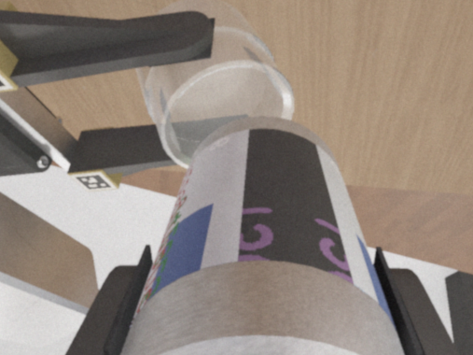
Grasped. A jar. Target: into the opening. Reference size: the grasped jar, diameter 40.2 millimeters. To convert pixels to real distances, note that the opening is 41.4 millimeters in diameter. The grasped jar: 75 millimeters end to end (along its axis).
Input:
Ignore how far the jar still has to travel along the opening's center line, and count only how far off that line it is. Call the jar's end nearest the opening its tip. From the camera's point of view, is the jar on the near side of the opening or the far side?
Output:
The near side.
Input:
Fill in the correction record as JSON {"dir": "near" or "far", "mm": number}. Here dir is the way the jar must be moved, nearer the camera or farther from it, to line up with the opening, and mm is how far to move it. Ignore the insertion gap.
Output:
{"dir": "far", "mm": 8}
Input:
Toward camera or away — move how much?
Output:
8 mm away from the camera.
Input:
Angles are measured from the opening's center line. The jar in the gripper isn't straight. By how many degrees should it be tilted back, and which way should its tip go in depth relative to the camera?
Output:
25°, tip toward the camera
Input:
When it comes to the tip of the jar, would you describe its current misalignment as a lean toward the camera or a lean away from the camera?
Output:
Away
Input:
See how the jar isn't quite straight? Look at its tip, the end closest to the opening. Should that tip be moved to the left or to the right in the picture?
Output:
Left
